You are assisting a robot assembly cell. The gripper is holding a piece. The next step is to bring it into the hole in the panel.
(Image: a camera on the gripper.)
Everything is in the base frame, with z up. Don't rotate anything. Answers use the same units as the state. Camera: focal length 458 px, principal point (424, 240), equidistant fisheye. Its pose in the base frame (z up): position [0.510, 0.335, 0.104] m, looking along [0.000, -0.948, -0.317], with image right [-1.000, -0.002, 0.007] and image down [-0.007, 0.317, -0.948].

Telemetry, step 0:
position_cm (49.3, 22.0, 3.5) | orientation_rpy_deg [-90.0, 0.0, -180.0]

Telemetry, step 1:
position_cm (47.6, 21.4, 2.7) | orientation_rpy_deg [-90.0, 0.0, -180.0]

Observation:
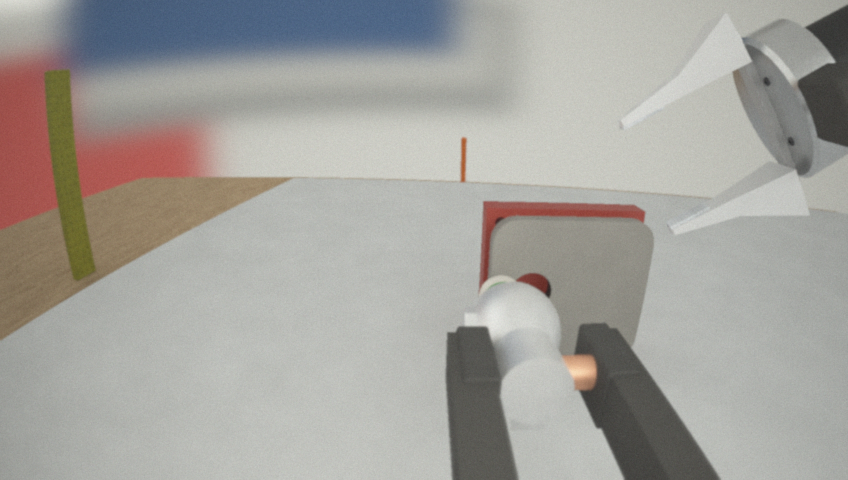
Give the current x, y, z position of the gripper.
(47.6, 21.4, 2.7)

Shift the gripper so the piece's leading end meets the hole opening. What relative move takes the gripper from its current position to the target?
(-1.4, -0.4, 0.0)

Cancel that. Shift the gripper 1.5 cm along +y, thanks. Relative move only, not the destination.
(0.0, 1.5, 0.0)
